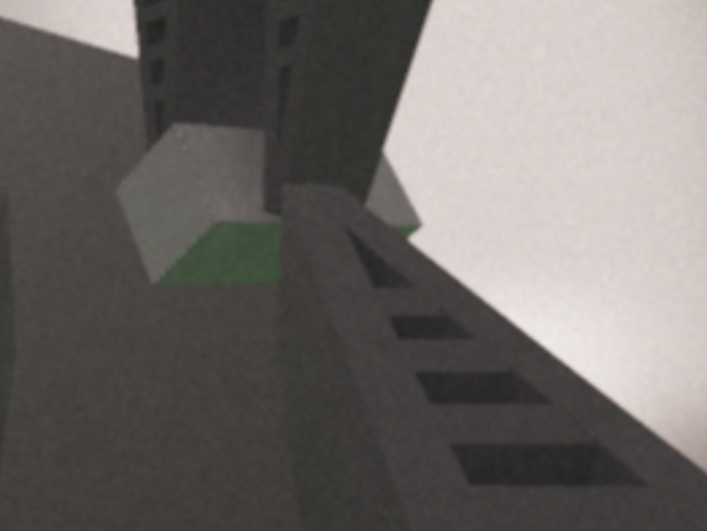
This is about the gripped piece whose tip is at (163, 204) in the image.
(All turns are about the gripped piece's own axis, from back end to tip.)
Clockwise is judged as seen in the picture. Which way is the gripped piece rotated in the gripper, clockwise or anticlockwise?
anticlockwise
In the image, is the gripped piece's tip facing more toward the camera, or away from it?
toward
